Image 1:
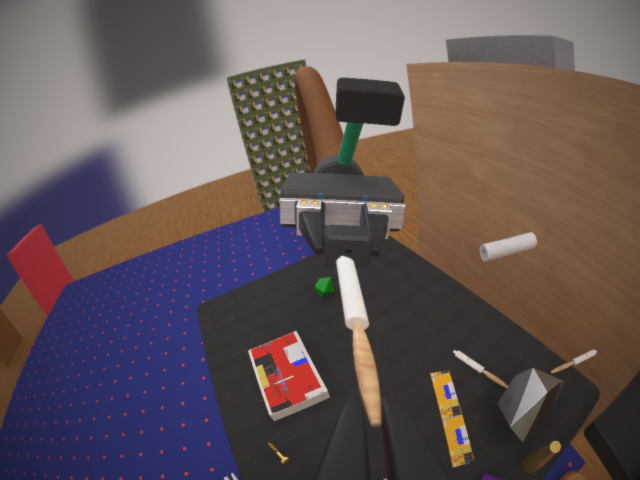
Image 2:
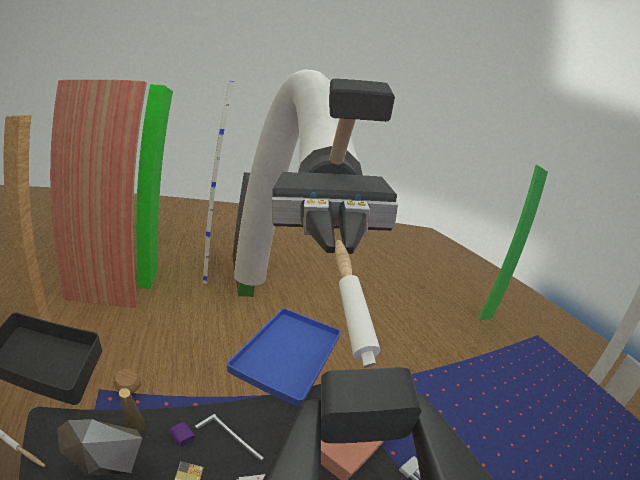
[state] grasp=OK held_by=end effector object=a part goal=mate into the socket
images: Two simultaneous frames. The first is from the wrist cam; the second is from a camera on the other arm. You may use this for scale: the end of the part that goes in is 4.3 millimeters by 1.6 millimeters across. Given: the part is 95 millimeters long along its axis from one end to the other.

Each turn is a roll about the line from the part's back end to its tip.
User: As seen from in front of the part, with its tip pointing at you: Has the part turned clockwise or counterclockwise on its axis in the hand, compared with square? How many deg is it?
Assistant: Counterclockwise, 22 deg
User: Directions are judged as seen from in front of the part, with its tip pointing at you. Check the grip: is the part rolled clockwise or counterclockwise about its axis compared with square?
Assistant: Counterclockwise
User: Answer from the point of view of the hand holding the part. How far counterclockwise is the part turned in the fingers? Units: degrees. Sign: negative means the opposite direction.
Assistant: -22
